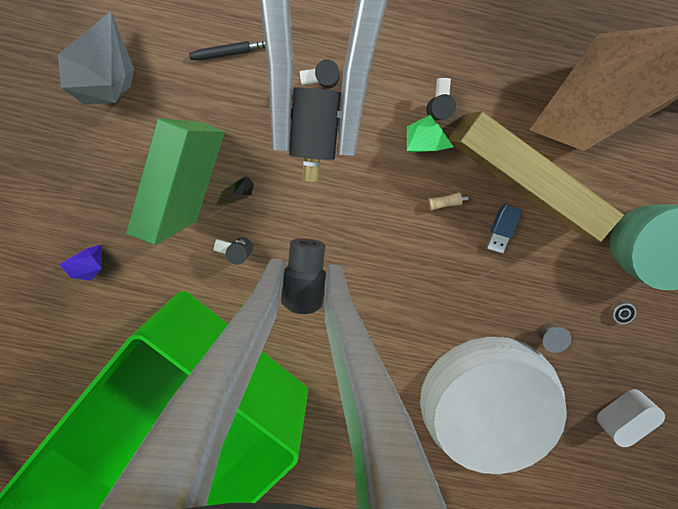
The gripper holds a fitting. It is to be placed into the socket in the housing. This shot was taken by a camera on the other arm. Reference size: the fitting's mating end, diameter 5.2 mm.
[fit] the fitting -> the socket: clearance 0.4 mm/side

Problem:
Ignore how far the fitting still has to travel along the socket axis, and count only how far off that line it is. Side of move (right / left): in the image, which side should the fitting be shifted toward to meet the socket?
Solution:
Right
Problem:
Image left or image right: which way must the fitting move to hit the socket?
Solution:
Image right
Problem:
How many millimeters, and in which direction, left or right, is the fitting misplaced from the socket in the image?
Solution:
1.2 mm, left
